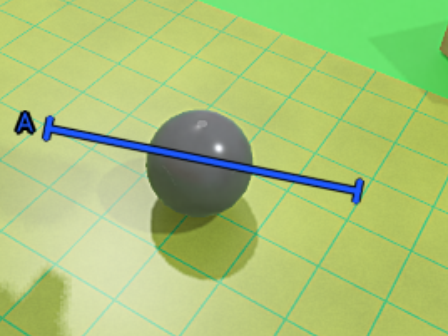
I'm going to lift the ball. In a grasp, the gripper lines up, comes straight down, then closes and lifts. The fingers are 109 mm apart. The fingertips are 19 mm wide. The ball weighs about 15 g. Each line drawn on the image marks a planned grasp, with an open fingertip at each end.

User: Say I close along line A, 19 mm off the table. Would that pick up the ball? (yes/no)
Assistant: yes
